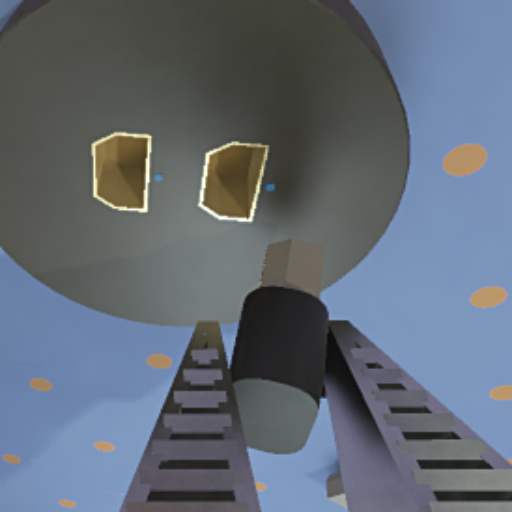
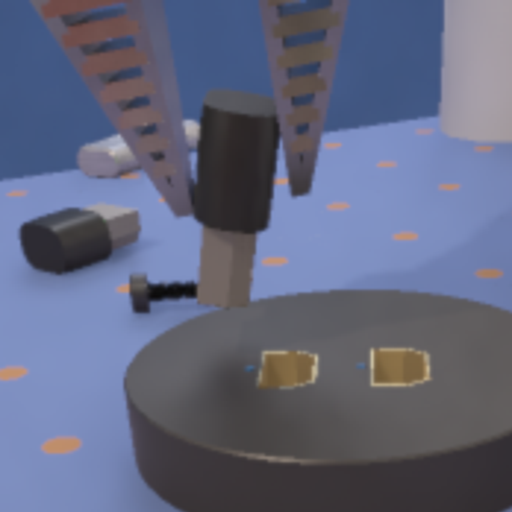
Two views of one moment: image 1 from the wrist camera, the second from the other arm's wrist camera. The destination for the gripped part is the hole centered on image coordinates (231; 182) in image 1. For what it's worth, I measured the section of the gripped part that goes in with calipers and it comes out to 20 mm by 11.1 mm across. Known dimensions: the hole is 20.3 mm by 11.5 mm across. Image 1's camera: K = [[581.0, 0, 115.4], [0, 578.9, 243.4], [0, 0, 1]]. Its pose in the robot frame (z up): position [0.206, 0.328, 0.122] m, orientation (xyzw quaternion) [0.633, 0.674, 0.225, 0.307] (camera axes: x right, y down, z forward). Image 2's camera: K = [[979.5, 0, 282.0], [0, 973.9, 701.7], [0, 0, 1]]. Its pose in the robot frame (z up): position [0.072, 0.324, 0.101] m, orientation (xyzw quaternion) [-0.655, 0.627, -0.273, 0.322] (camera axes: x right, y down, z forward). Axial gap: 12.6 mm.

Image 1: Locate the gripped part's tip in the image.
[288, 271]

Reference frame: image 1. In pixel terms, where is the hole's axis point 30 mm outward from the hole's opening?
[233, 282]

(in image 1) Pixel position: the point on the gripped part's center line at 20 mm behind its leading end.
[278, 341]

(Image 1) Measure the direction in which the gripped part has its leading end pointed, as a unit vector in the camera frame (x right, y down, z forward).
[0.31, -0.66, 0.68]

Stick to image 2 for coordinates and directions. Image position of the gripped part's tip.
[225, 292]

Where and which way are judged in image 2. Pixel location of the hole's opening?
[288, 368]

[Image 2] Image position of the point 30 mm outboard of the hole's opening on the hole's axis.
[281, 223]

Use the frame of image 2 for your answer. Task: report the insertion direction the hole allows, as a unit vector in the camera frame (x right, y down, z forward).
[0.05, 0.76, 0.64]

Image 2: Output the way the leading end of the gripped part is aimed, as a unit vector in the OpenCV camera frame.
[-0.13, 0.75, 0.65]

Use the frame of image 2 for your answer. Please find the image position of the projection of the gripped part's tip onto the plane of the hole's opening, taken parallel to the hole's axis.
[229, 348]

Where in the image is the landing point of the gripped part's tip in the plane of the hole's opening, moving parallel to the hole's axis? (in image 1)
[284, 233]

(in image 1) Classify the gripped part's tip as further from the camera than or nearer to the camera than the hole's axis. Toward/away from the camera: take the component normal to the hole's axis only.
further

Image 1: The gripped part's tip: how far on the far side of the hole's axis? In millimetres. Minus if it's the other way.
+16.4

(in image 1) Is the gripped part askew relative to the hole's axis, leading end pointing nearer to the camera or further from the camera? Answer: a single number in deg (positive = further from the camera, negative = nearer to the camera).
+3

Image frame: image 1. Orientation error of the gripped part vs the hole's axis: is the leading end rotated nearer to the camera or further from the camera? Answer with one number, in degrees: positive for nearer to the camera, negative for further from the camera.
-3

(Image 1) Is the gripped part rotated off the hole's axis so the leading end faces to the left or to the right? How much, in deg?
10 deg right

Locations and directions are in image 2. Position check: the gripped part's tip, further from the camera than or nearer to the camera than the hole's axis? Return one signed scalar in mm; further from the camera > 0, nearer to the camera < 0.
+14.9

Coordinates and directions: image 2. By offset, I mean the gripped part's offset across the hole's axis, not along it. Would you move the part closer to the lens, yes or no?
Yes

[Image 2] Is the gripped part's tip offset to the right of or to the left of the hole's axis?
left

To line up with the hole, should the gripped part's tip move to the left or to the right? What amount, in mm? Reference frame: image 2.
12.9 mm right
